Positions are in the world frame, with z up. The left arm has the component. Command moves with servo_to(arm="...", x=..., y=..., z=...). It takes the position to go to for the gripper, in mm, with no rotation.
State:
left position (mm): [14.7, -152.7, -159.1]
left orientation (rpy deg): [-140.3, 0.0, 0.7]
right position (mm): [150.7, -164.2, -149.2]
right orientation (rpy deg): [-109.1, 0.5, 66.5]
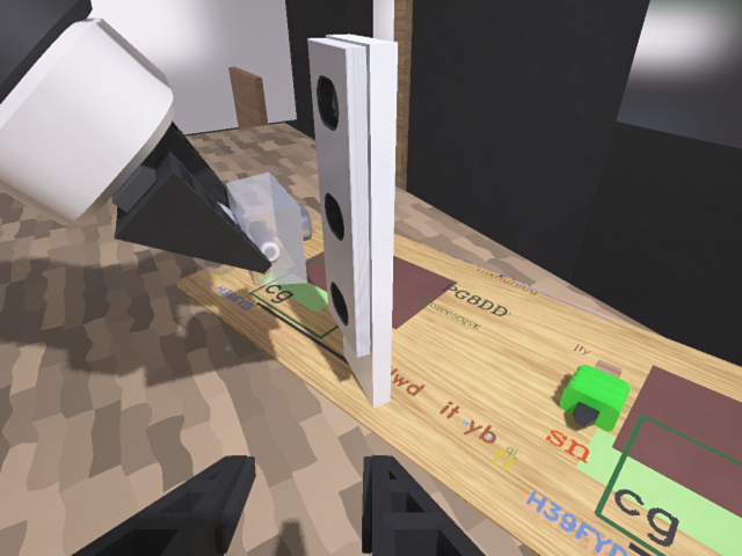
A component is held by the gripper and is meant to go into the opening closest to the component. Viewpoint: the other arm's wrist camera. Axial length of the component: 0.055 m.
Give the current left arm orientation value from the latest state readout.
[-140.3, 0.0, 0.7]
